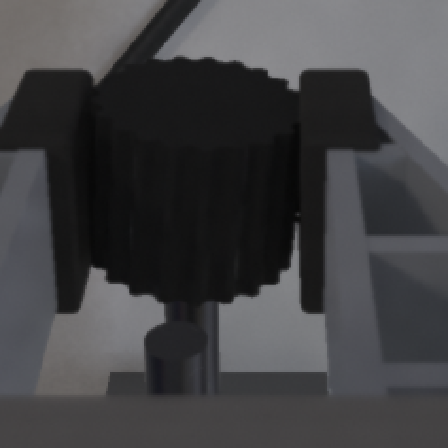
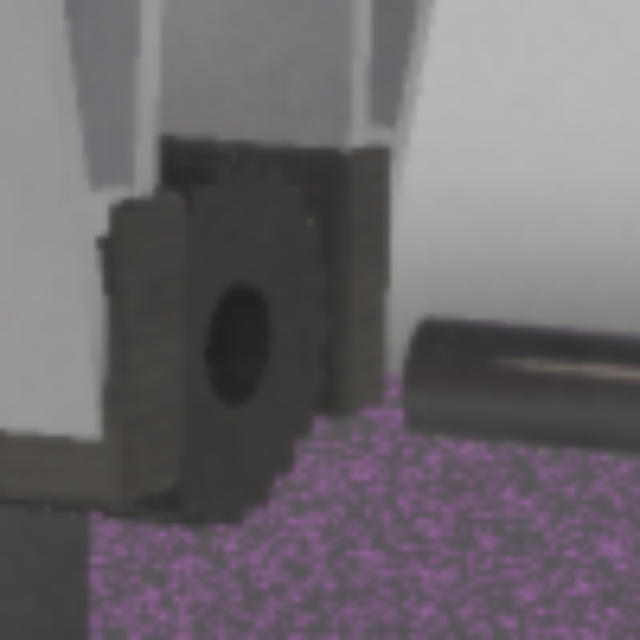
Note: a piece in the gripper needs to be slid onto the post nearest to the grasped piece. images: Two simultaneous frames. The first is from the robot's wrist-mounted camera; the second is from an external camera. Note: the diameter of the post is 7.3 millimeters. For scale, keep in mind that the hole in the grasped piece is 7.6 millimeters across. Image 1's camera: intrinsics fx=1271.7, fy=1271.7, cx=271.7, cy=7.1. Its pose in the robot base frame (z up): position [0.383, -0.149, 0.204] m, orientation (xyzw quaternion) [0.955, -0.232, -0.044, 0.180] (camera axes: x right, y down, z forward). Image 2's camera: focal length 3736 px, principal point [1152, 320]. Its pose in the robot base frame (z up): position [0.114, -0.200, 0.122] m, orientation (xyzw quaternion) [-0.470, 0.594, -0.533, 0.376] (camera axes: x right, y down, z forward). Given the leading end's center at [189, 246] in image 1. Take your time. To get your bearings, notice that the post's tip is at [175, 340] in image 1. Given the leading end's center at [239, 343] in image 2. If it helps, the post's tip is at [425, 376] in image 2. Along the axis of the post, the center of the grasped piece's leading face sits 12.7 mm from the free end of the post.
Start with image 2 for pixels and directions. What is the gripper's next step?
Swing the piece's back end 5 deg to the near side, pivoting on its leading end. Shift the piece 1 mm toward the bottom of the picture and 2 mm to the near side. Then push it straight on.
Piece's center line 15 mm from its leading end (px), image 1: [198, 122]
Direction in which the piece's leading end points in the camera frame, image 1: [-0.09, 0.93, 0.36]
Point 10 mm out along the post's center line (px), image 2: [266, 362]
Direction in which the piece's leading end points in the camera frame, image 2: [0.96, 0.09, -0.27]
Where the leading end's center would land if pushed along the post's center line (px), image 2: [438, 361]
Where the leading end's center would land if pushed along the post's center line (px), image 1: [192, 343]
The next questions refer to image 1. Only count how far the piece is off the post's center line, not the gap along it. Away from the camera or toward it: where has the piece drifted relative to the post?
Toward it
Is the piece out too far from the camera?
No
